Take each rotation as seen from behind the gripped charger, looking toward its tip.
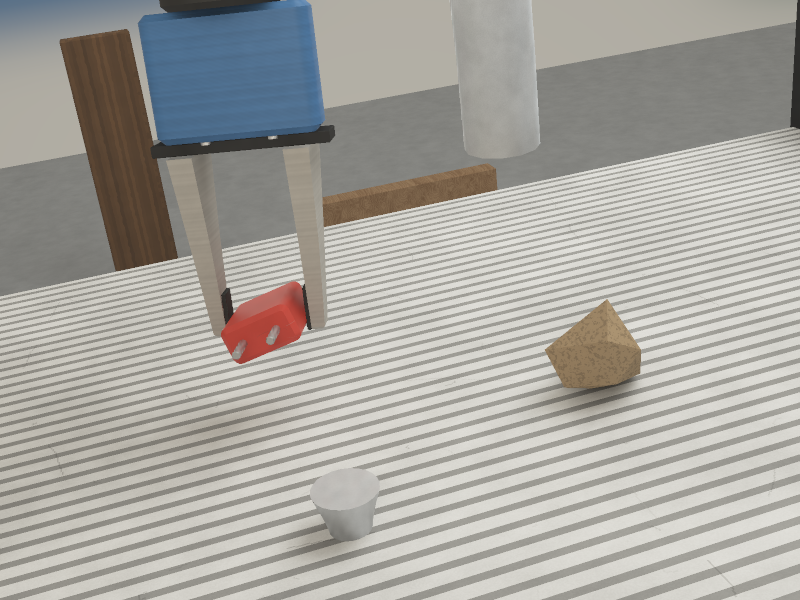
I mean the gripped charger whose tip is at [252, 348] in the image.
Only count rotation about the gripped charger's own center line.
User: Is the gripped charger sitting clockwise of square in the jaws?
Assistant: Yes

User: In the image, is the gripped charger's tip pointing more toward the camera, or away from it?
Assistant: Toward

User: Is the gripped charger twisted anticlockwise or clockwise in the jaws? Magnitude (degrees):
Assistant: 19.4° clockwise
